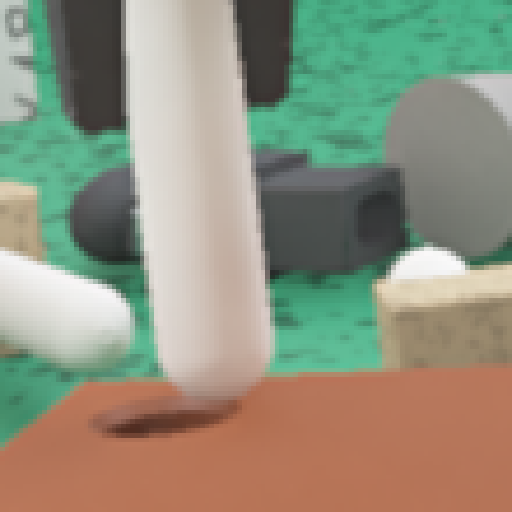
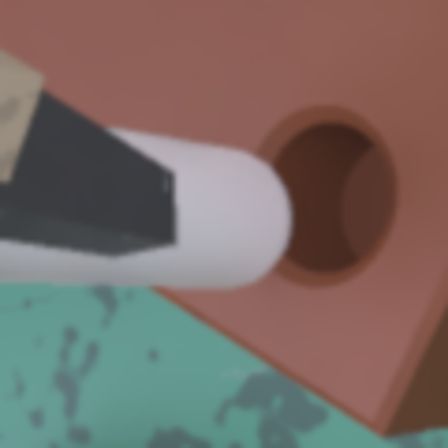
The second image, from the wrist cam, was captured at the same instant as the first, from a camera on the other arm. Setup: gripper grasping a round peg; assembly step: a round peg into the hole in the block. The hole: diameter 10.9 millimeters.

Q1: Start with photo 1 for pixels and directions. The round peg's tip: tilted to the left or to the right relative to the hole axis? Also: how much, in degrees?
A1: right, 1 degree
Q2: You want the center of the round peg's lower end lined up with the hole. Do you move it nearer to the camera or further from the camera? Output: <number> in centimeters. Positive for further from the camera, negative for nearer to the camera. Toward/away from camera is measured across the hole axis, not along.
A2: -0.24
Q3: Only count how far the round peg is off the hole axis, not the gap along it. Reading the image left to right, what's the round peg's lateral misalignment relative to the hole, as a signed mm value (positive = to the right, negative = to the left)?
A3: +4.9 mm
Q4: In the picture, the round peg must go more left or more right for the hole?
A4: More left
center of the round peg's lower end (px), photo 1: [221, 399]
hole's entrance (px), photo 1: [165, 415]
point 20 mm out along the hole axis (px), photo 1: [140, 181]
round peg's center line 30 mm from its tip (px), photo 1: [179, 53]
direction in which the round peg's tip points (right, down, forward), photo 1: [0.12, 0.99, 0.03]
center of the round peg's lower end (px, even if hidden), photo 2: [257, 222]
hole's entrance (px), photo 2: [318, 197]
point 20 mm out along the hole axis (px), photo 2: [159, 178]
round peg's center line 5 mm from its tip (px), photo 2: [222, 219]
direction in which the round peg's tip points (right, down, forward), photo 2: [0.53, -0.14, 0.84]
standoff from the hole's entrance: 0.02 cm
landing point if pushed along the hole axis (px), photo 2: [258, 223]
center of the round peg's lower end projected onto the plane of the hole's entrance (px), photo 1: [222, 401]
